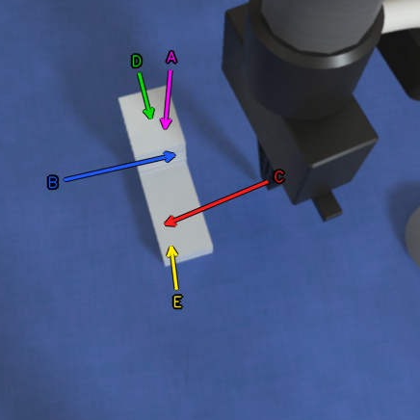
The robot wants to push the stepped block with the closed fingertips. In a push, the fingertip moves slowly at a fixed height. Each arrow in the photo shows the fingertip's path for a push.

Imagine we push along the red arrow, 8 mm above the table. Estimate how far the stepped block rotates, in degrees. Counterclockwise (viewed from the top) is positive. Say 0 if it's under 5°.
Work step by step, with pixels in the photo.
The push goes from (266, 182) to (166, 223).
In the photo, it goes mostly left.
The center of mass is at (161, 161). Projected to the push's height, it's at (162, 167).
The push's line passes below the center of mass.
Pushing left, below the center of mass, turns it clockwise.
Answer: -27
